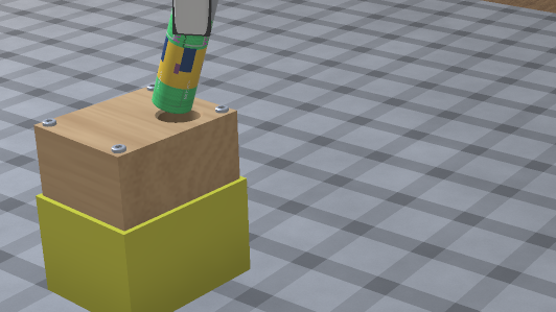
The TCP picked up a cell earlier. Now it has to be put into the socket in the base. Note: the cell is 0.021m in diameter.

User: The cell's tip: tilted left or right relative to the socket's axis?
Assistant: left

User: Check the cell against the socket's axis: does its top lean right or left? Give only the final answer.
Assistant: right

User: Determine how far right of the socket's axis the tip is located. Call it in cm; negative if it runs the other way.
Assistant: -0.33

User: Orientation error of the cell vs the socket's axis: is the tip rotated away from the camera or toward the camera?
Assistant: away

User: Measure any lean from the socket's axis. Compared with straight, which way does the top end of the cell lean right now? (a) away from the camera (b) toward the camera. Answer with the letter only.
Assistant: b

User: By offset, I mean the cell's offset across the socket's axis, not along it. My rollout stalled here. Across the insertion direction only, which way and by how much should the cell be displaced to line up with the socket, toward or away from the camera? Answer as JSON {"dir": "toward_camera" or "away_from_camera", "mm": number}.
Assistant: {"dir": "toward_camera", "mm": 4.0}

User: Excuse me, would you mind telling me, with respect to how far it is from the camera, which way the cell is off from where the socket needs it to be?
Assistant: Too far from the camera

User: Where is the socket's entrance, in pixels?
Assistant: (179, 114)

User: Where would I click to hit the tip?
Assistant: (171, 103)

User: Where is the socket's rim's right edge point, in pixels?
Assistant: (200, 112)

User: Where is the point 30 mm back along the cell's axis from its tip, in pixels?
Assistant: (183, 52)

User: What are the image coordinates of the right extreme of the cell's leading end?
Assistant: (191, 107)

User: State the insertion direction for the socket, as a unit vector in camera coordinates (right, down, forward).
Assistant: [-0.01, 0.91, 0.41]

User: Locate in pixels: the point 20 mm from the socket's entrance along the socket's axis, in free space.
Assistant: (176, 77)

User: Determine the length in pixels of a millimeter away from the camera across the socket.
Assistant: 0.7

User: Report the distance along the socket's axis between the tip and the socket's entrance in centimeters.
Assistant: 0.44 cm

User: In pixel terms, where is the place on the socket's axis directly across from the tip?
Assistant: (178, 106)

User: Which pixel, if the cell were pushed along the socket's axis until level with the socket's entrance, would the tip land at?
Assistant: (172, 111)
